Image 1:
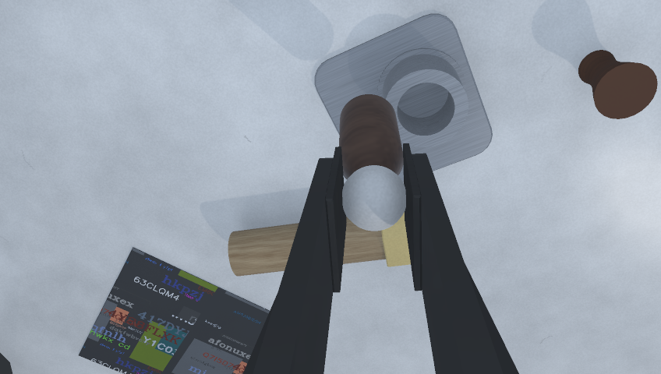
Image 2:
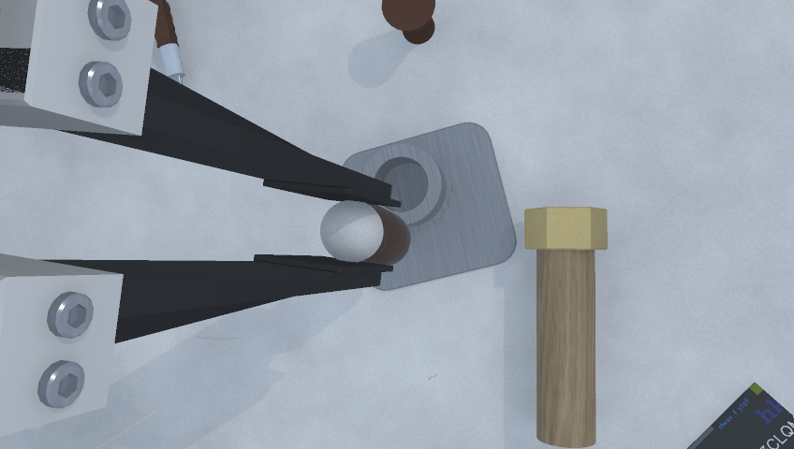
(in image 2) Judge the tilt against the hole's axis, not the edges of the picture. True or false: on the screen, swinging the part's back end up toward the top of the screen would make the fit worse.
True
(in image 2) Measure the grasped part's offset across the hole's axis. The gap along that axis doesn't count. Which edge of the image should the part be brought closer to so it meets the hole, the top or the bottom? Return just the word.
top
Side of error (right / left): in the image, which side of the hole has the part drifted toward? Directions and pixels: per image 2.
Left
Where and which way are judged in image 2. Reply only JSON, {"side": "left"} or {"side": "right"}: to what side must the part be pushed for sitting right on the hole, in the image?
{"side": "right"}
